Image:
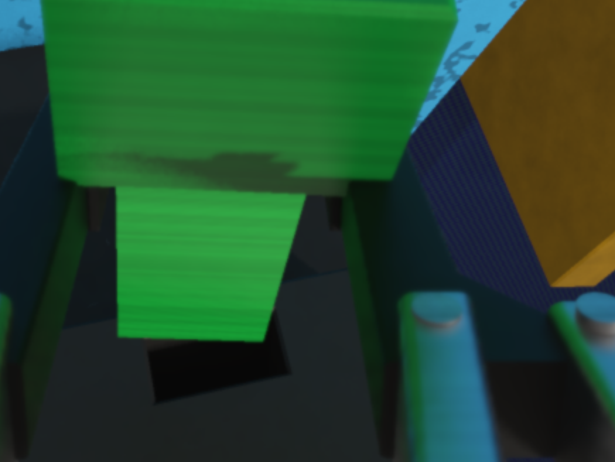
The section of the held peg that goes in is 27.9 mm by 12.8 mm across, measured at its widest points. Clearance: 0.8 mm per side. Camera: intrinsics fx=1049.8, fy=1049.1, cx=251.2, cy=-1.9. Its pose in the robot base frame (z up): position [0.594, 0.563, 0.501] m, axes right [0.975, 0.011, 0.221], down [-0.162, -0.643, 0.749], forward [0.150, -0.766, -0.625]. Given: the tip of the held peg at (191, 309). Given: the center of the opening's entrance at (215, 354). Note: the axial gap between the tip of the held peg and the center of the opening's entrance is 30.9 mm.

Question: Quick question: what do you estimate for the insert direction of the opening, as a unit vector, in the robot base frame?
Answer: [0.00, -1.00, 0.00]
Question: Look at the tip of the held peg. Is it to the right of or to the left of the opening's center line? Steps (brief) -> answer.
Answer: Tip at (191, 309), opening at (215, 354)
Gap along the axis ≈ 30.9 mm
Pushed straight in, it lands at (196, 367)
Its miss has a component of 20.2 px left
Scale that way ≈ 4.53 px/mm
Offset = 20.2 / 4.53 = 4.5 mm
Answer: Left
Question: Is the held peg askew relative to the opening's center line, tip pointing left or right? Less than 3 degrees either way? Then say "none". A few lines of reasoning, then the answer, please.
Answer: Tip at (191, 309)
50 mm back along its center line: (207, 191)
If it were straight, that would be at (181, 180)
The difference has a component of 25.3 px right
At about 6.24 px/mm, that's 25.3 / 6.24 = 4.1 mm
Its rear end leans asin(4.1 / 50) = 5° that way, so its tip points left
Answer: Left
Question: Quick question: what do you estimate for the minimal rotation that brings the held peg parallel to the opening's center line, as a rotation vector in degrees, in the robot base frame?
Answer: [-3, 0, 4]
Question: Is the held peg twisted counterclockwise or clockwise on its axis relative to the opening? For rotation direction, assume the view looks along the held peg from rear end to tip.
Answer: Clockwise
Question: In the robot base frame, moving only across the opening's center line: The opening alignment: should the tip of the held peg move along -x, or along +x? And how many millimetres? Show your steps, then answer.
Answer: Move right ≈ 4.5 mm, along [0.99, 0.00, 0.14]
Move to the far side ≈ 2.5 mm, along [0.14, 0.00, -0.99]
x: 4.5 × 0.99 + 2.5 × 0.14 = 4.8 mm
Answer: +x, 4.8 mm
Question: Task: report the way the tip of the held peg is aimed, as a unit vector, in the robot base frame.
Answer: [-0.07, -1.00, -0.06]
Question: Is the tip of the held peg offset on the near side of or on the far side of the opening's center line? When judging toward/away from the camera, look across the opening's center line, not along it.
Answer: Near side
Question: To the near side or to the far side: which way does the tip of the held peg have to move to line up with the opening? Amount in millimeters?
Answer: Far side, 2.5 mm
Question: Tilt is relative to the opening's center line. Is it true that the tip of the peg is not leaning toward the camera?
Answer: Yes
